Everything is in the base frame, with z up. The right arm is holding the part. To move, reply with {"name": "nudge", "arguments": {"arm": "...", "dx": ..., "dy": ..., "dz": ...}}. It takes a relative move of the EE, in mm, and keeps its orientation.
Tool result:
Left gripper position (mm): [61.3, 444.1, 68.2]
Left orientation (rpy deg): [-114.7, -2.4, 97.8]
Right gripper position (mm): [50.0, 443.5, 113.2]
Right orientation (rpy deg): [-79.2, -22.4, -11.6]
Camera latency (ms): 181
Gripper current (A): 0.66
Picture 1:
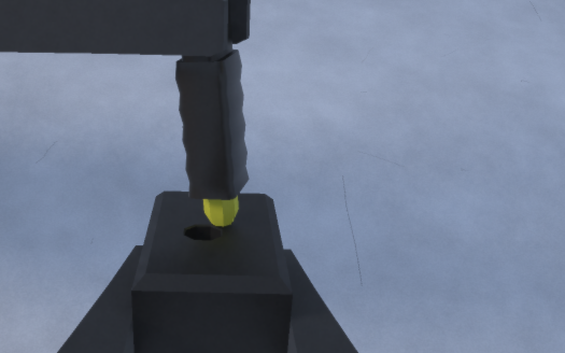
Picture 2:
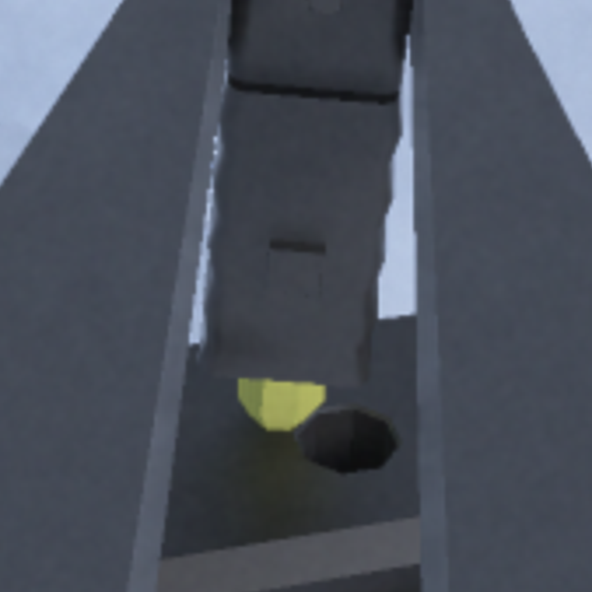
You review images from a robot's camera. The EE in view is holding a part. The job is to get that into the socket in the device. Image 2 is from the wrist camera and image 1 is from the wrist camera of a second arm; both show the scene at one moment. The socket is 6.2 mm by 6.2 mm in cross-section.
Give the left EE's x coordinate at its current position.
61.3
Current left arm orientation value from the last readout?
[-114.7, -2.4, 97.8]
